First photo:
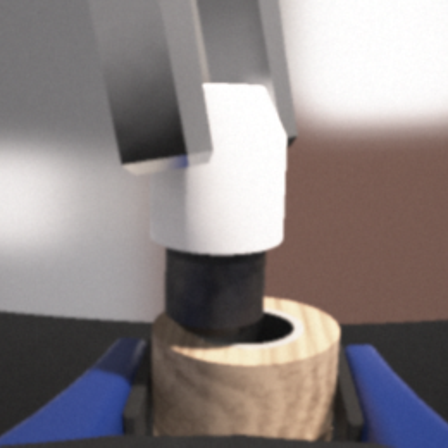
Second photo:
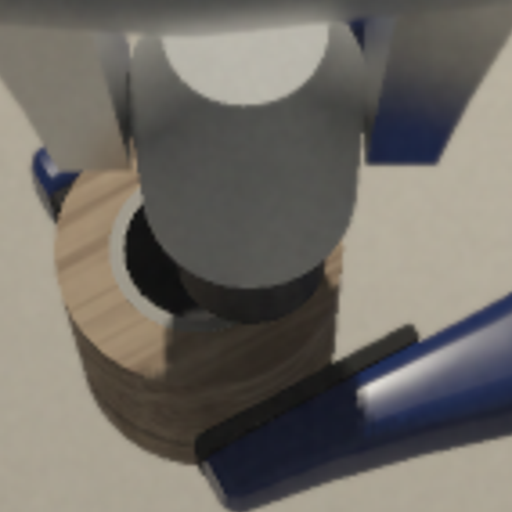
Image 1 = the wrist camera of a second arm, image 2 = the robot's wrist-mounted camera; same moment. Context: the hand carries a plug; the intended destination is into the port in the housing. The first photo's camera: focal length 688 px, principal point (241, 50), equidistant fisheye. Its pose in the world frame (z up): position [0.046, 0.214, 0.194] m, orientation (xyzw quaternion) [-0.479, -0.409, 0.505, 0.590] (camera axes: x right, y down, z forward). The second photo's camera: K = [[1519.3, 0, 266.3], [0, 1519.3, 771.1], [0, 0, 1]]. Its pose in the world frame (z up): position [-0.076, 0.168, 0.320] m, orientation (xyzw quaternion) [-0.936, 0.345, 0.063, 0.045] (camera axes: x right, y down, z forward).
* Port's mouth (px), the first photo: (246, 326)
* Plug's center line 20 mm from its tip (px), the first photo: (216, 196)
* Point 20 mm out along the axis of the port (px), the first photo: (249, 203)
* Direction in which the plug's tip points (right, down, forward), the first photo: [-0.03, 1.00, -0.02]
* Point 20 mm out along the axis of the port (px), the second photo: (187, 133)
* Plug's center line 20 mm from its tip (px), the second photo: (248, 149)
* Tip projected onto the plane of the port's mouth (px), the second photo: (251, 271)
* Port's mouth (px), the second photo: (198, 248)
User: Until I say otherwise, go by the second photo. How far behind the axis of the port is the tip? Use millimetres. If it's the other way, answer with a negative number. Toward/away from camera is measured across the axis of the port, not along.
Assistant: -2.8
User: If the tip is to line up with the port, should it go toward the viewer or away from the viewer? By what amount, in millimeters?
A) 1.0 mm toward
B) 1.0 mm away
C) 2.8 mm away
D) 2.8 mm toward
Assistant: C
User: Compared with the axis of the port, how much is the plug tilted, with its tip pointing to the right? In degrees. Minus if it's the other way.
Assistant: 0
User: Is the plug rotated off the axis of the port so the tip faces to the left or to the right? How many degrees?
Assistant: 0 deg
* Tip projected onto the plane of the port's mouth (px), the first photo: (213, 333)
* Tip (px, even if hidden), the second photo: (251, 264)
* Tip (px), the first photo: (214, 324)
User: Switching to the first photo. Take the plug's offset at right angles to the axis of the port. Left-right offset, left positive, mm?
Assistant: 4.9 mm
